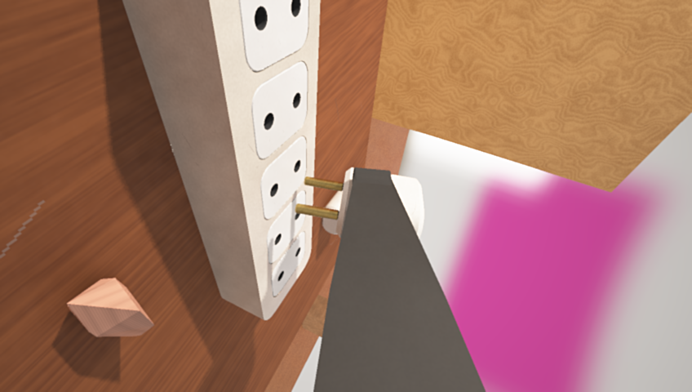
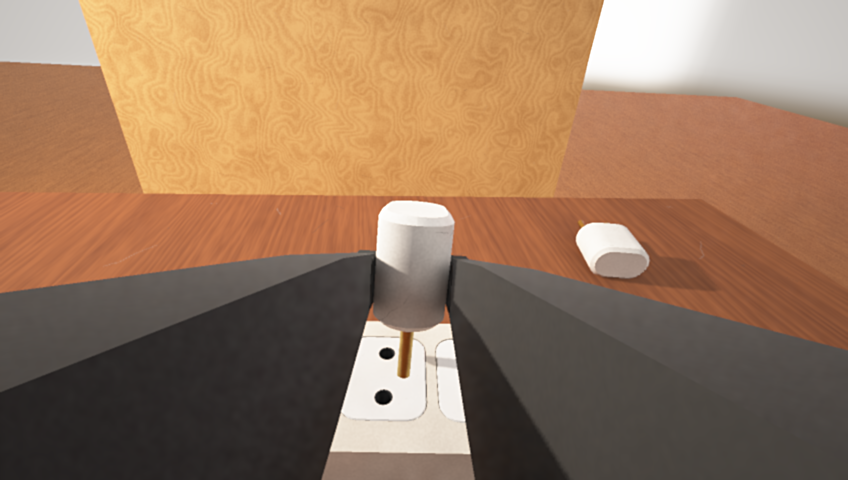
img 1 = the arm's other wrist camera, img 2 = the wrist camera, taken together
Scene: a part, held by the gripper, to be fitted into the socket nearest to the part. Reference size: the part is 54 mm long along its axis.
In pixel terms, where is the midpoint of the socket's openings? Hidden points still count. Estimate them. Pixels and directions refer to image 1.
(286, 177)
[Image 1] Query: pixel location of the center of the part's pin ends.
(300, 193)
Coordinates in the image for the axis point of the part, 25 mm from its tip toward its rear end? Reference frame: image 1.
(354, 202)
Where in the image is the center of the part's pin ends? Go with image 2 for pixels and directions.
(404, 360)
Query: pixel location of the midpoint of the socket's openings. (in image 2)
(385, 374)
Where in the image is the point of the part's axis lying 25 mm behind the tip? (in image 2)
(410, 292)
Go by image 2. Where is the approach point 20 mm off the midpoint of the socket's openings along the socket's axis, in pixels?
(386, 333)
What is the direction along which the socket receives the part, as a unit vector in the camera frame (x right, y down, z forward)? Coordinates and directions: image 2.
[-0.07, 0.85, 0.52]
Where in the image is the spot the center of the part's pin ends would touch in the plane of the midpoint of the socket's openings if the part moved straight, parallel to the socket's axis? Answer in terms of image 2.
(403, 374)
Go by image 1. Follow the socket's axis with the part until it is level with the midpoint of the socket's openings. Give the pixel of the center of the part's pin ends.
(286, 188)
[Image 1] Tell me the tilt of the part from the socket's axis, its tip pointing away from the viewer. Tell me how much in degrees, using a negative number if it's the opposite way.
-14.3
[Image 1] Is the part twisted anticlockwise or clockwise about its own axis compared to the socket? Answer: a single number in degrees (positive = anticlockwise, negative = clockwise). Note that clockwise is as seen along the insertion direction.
-1.7
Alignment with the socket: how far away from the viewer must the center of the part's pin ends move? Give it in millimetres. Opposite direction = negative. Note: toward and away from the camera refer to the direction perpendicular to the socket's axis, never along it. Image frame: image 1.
-4.7
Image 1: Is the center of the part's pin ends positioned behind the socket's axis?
Yes
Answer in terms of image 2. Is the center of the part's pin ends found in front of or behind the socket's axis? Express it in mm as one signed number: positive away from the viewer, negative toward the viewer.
0.0
